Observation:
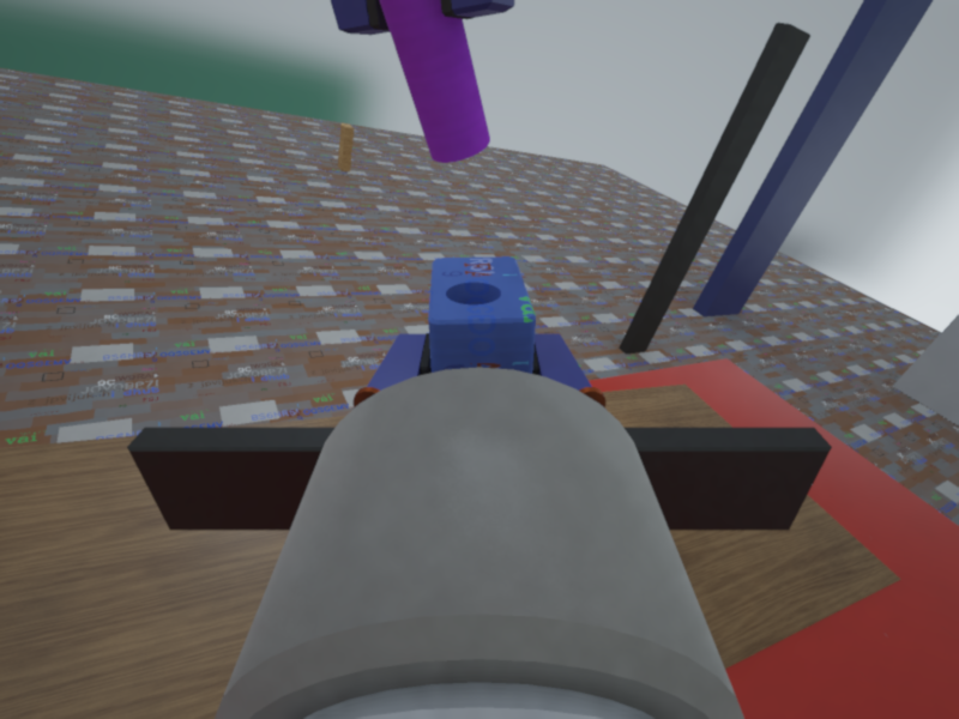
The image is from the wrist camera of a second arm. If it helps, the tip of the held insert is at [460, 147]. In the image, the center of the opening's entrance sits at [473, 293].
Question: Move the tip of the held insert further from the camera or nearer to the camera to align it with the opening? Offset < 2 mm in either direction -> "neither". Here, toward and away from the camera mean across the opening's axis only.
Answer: neither

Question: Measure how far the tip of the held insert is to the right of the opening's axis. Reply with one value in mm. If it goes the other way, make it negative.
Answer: -2

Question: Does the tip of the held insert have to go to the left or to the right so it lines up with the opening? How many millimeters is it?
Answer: right, 2 mm

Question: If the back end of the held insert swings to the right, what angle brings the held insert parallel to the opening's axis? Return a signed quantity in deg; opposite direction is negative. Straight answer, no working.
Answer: 15

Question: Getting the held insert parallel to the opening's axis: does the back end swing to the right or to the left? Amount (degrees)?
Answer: right, 15°

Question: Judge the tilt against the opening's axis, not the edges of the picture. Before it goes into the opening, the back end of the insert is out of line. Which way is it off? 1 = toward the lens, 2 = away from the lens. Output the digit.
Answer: 1

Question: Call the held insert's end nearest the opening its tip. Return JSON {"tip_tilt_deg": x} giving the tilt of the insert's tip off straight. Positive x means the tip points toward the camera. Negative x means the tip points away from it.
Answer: {"tip_tilt_deg": -14}

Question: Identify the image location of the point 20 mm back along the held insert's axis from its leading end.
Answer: [428, 33]

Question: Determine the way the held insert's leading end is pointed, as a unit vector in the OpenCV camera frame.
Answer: [0.25, 0.67, 0.70]

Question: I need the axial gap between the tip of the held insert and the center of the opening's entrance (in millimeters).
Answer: 31 mm

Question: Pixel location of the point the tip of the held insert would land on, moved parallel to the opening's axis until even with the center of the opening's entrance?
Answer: [463, 290]
